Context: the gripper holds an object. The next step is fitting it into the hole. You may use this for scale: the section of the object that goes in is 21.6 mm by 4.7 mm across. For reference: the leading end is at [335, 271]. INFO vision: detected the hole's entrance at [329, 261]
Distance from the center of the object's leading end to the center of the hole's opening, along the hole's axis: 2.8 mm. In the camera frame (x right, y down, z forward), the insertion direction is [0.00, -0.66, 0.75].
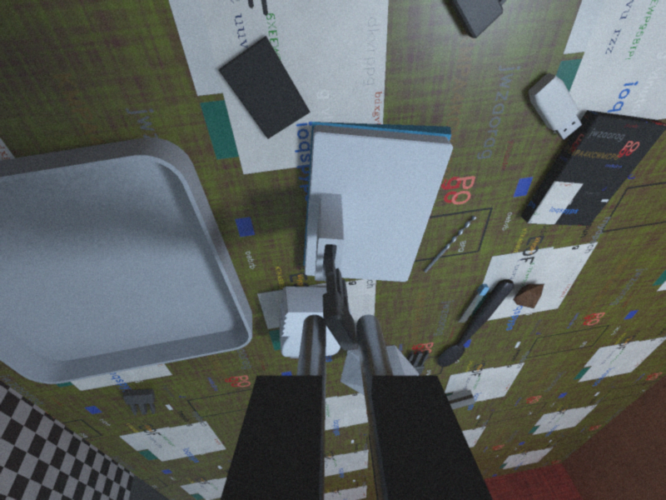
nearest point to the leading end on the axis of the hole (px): [329, 264]
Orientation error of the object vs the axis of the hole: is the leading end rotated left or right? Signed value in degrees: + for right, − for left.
-2.5
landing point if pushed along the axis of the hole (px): [335, 267]
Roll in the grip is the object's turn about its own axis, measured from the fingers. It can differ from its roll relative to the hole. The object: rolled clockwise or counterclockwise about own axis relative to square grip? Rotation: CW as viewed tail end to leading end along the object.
counterclockwise
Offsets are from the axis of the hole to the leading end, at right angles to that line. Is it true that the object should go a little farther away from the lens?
No
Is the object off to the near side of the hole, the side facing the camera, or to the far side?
far
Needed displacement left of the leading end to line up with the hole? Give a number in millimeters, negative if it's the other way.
3
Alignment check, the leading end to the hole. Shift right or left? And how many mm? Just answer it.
3 mm left
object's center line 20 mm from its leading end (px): [338, 299]
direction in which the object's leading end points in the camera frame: [-0.04, -0.66, 0.75]
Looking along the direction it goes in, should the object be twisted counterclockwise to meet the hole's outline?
No.
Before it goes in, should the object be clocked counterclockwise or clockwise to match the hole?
clockwise
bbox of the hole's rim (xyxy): [321, 244, 336, 276]
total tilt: 2.5 degrees
